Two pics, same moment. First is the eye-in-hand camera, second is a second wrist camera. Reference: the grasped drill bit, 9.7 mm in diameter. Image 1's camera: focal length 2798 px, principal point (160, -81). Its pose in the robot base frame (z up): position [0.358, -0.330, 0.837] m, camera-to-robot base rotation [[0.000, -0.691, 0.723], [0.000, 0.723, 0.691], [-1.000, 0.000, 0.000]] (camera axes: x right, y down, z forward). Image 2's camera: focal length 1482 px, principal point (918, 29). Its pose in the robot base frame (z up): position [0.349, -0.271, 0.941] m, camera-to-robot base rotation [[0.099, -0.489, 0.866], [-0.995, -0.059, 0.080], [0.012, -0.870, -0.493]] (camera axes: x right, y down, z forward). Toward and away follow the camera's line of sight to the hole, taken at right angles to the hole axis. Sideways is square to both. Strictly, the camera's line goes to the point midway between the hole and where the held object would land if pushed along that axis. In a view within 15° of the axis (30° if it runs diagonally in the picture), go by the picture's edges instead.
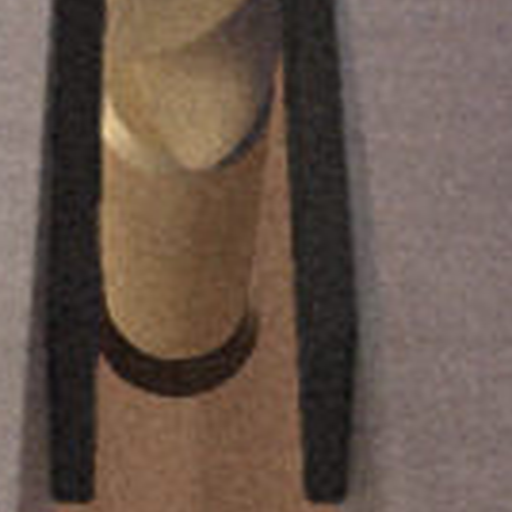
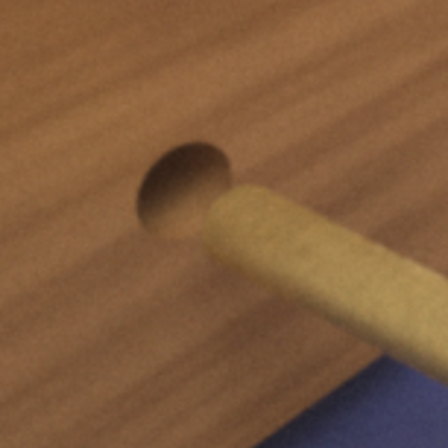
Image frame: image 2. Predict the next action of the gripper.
It's lined up and straight, so guide it straight in.
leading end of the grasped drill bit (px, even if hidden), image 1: (176, 291)
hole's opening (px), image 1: (176, 312)
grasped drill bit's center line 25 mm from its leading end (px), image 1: (179, 202)
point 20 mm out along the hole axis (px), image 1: (177, 248)
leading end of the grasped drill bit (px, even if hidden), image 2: (234, 221)
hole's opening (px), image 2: (185, 190)
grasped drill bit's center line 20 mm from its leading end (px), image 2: (350, 281)
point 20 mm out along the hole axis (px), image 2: (295, 247)
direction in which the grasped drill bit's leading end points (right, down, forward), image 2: [-0.85, -0.27, 0.46]
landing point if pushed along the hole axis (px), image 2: (180, 193)
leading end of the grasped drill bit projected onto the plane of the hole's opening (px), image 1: (175, 321)
